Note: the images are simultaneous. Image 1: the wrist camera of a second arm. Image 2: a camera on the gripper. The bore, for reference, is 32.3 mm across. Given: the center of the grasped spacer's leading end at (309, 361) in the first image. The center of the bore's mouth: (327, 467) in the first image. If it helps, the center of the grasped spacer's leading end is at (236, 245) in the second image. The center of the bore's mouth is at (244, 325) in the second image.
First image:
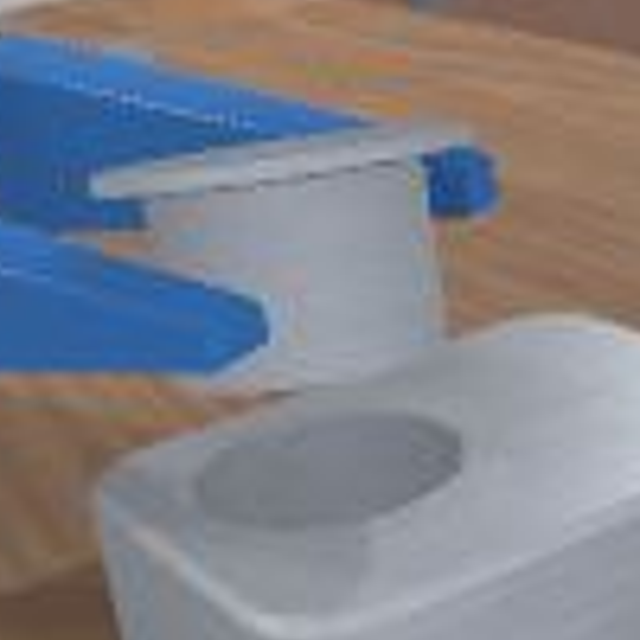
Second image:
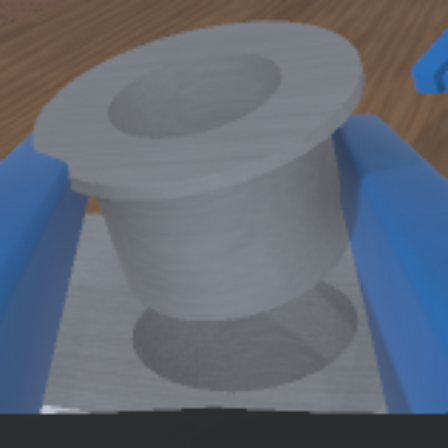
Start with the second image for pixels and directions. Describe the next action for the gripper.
Swing the grasped spacer's top 8° to the right and 7° away from the viewer, pivoting on its lower end. Then guide it straight in.
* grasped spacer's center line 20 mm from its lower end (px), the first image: (283, 186)
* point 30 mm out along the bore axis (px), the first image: (286, 220)
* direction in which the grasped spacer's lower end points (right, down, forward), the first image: [0.13, 0.98, 0.16]
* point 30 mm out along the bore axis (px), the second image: (224, 134)
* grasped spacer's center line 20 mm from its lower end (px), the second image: (202, 121)
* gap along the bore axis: 13.3 mm
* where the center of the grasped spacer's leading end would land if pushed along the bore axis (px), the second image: (244, 325)
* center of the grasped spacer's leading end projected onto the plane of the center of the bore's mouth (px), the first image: (327, 467)
